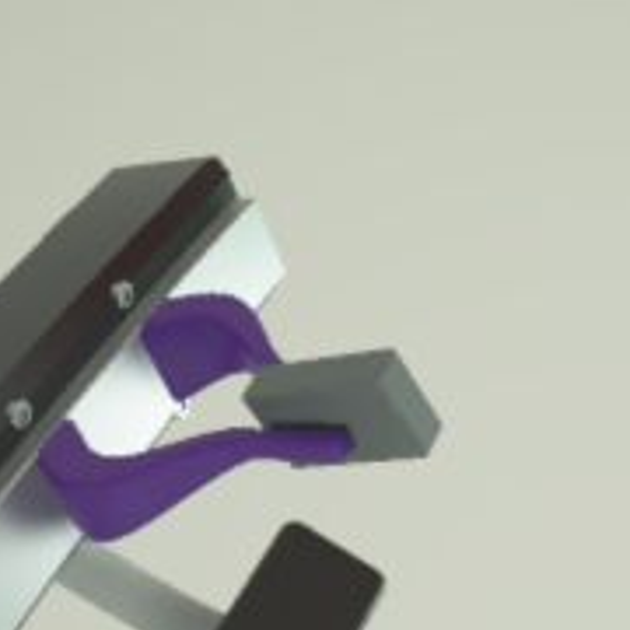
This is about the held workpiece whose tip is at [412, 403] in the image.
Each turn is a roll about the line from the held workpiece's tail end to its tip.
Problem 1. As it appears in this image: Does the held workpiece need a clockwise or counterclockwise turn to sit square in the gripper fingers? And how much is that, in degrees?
clockwise, 5°
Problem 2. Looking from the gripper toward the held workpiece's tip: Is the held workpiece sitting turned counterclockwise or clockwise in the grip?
clockwise
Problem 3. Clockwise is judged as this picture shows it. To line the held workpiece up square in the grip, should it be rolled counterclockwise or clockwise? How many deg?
clockwise, 5°
